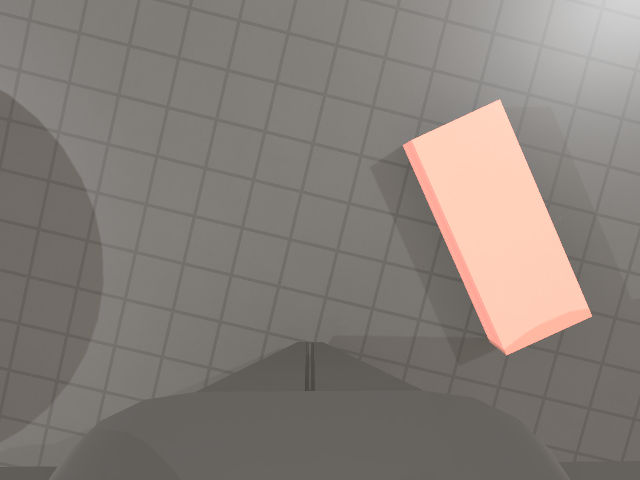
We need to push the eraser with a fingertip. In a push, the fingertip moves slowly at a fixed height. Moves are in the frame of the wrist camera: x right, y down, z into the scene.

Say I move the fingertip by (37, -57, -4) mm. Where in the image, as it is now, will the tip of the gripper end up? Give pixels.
(463, 134)

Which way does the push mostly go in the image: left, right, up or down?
up

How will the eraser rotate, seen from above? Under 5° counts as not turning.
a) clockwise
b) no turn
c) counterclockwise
a

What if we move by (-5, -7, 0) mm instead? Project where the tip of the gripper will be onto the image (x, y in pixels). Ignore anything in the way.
(290, 340)

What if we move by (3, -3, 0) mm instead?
(323, 355)

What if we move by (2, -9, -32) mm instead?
(315, 361)
